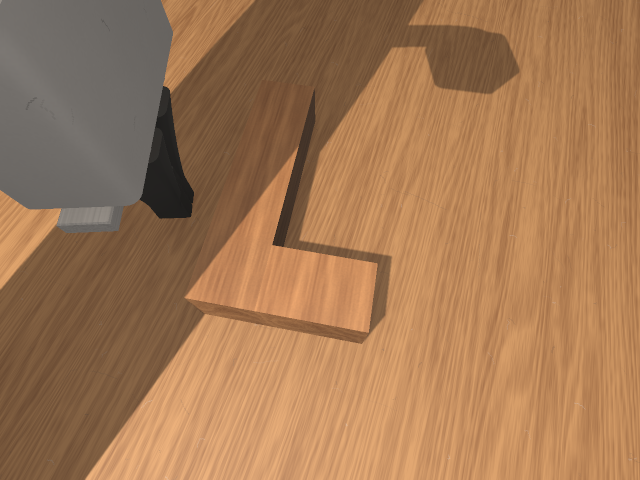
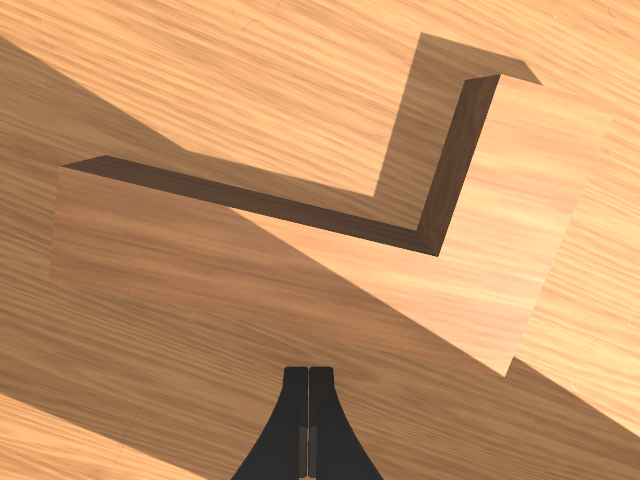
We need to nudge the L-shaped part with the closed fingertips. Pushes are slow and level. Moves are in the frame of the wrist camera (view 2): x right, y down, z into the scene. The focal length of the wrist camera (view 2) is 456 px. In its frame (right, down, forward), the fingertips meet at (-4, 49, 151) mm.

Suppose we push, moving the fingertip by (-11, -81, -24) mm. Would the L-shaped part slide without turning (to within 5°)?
No
